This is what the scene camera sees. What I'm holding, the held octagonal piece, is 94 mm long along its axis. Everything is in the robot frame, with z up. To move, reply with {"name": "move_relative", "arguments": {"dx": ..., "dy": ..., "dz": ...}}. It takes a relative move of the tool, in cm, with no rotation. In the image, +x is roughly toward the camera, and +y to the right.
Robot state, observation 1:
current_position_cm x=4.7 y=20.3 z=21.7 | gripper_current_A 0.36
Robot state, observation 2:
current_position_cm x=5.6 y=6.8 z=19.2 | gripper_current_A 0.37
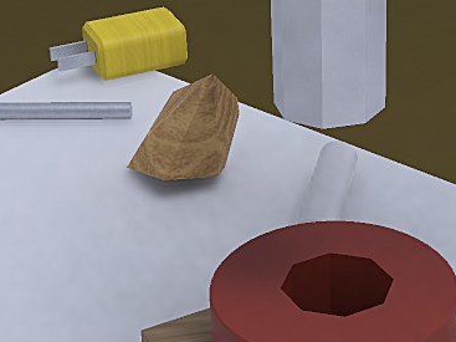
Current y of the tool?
6.8 cm

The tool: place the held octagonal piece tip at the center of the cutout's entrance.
{"name": "move_relative", "arguments": {"dx": -0.1, "dy": 0.2, "dz": -6.2}}

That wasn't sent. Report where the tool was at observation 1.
x=4.7 y=20.3 z=21.7

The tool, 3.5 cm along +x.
{"name": "move_relative", "arguments": {"dx": 3.5, "dy": 0.0, "dz": 0.0}}
